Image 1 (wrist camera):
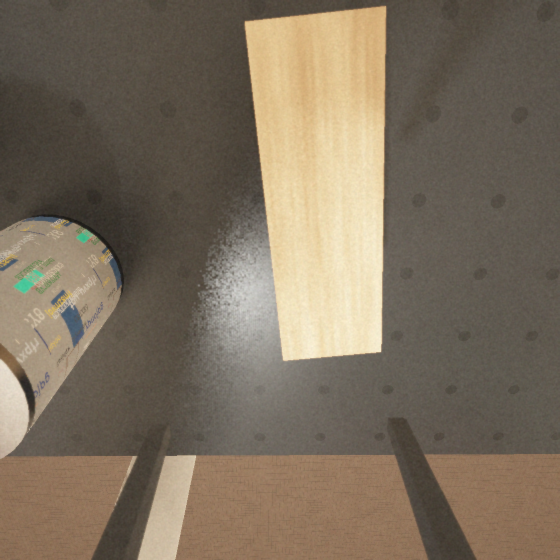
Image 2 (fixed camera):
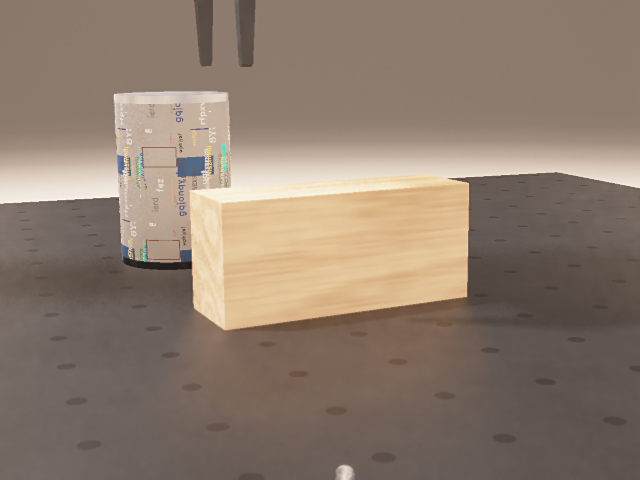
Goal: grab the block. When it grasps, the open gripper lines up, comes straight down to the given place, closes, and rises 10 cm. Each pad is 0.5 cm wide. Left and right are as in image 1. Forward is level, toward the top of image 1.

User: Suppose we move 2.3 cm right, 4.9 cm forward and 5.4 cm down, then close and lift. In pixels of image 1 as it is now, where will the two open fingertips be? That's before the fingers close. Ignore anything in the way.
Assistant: (244, 232) and (424, 229)

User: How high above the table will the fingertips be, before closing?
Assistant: 7.4 cm

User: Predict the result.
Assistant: The fingers miss it, and close on air.

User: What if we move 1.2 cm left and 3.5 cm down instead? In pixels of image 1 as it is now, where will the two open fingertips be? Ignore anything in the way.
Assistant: (160, 363) and (337, 358)

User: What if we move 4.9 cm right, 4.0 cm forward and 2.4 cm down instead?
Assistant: (315, 284) and (523, 280)

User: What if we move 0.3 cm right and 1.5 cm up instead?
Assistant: (168, 465) and (409, 458)

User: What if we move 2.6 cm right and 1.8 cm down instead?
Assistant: (252, 390) and (445, 385)
